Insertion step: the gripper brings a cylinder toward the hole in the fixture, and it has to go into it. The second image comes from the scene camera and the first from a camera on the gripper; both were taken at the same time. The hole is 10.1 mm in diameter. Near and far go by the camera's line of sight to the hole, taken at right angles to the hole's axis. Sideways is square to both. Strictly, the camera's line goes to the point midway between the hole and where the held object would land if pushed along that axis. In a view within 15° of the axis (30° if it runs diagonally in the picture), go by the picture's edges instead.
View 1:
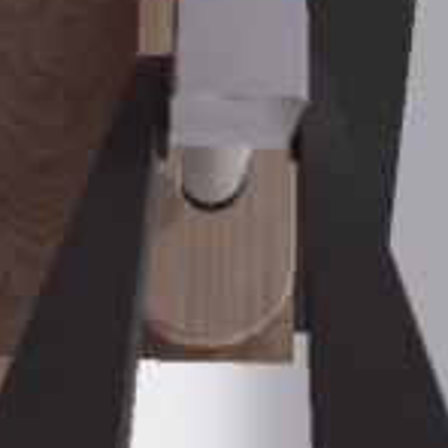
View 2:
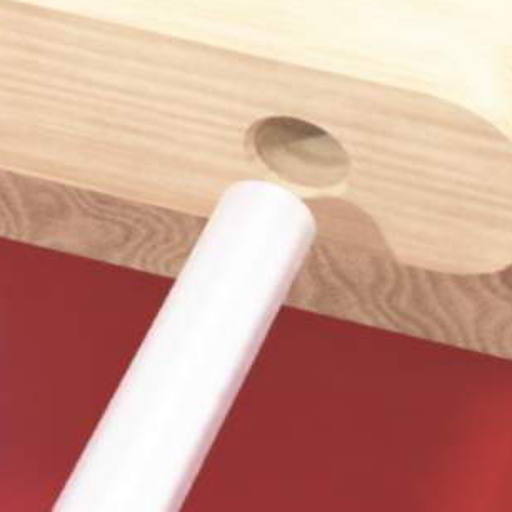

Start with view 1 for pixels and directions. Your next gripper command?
It's lined up and straight, so push it straight in.

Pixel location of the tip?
[211, 172]

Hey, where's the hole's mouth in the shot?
[209, 181]

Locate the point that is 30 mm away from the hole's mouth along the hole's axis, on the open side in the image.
[217, 145]

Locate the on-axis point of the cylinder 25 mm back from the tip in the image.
[217, 140]

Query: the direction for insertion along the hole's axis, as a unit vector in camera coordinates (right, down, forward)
[-0.04, 0.23, 0.97]

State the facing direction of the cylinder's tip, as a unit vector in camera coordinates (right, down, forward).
[-0.04, 0.23, 0.97]

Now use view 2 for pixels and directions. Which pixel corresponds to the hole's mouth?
[298, 158]

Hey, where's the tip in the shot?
[268, 216]

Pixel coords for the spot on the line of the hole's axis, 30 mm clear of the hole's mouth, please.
[179, 387]

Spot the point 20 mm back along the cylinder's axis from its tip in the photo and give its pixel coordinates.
[188, 371]

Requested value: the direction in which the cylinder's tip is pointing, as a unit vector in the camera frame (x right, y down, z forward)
[0.24, -0.66, 0.72]

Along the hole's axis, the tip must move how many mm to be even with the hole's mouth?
8.1 mm

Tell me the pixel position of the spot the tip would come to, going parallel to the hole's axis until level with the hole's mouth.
[298, 158]

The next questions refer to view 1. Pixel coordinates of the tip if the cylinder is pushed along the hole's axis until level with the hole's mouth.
[209, 181]
